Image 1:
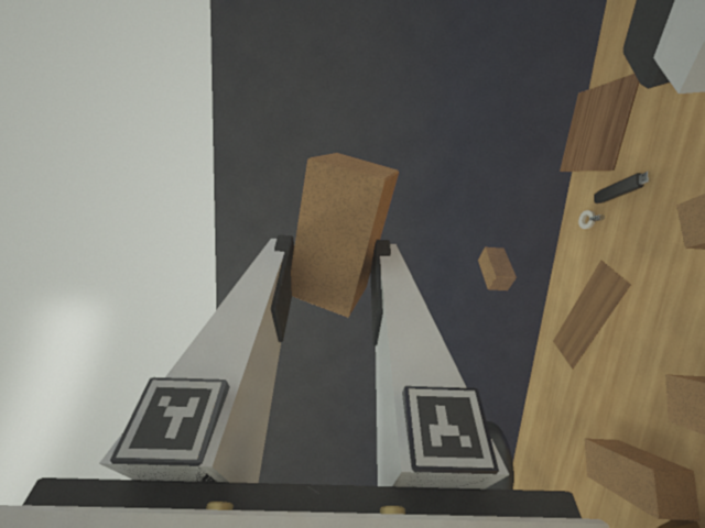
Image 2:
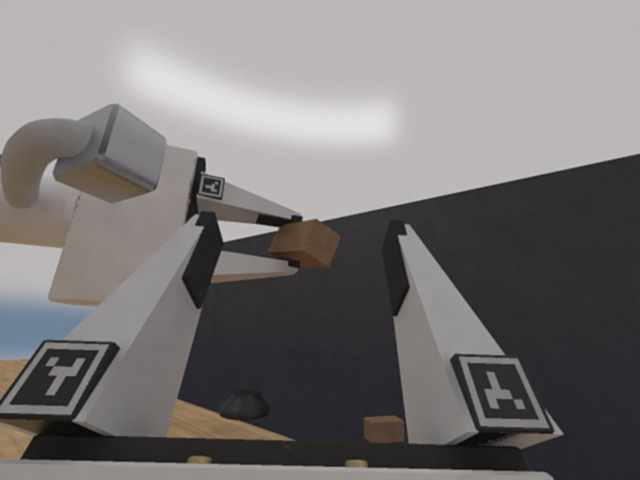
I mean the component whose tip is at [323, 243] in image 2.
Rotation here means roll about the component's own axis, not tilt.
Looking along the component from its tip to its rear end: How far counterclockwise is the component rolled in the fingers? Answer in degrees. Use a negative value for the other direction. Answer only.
-17
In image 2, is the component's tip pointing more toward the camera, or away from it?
toward
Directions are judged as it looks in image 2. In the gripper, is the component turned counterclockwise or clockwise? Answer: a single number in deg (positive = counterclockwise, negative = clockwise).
-17
